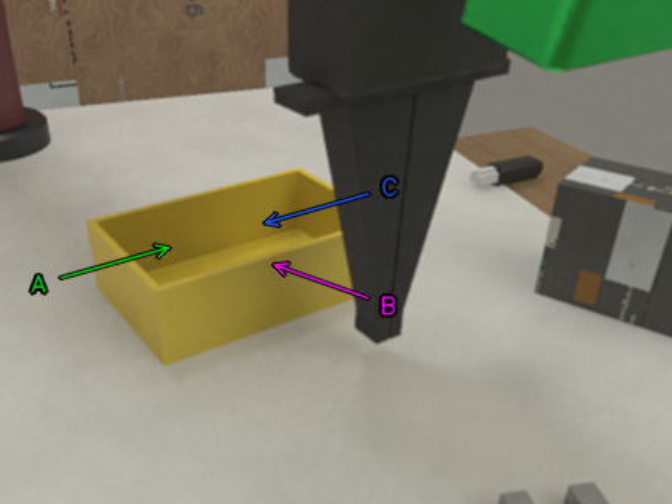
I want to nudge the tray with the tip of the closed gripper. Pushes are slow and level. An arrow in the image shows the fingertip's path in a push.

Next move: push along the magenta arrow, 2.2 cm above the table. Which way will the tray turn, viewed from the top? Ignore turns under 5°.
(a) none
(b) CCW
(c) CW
a

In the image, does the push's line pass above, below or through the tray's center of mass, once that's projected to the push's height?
Through it

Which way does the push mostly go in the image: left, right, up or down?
left

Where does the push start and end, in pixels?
From [368, 298] to [274, 265]
